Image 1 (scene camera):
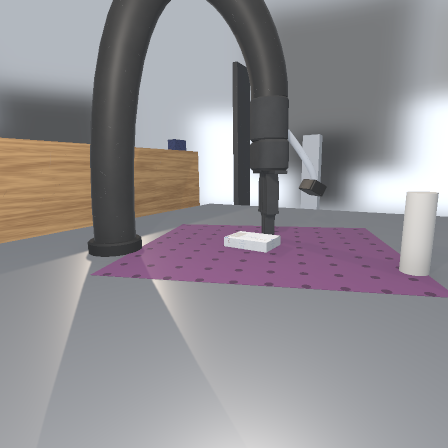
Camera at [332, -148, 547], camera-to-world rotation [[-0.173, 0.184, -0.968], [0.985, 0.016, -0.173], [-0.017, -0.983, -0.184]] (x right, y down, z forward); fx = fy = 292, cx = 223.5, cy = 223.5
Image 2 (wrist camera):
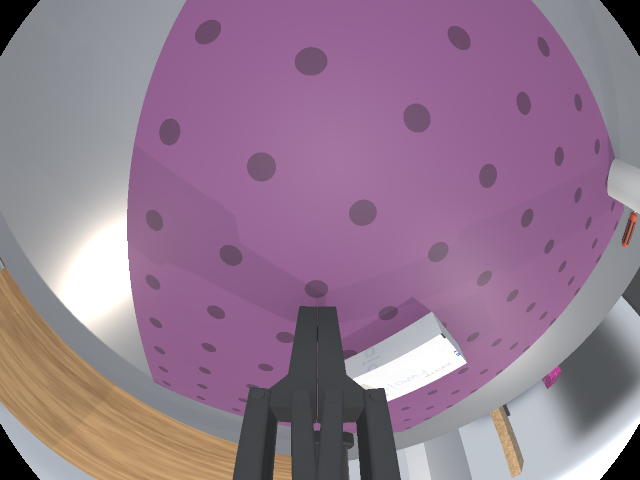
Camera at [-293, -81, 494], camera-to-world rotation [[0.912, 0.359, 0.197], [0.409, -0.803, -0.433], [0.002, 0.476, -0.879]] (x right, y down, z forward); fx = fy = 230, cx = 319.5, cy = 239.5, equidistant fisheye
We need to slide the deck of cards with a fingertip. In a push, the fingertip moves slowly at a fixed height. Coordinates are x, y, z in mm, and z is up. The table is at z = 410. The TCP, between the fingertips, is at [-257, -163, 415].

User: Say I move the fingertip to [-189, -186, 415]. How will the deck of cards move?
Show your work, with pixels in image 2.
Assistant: The push goes from [317, 320] to [395, 362].
In image 2, it goes mostly right.
The center of mass is at [398, 369]. Projected to the push's height, it's at [397, 365].
The push's line passes through the center of mass.
Pushing right, through the center of mass, slides it with almost no turn.
Answer: It slides along with almost no turn.
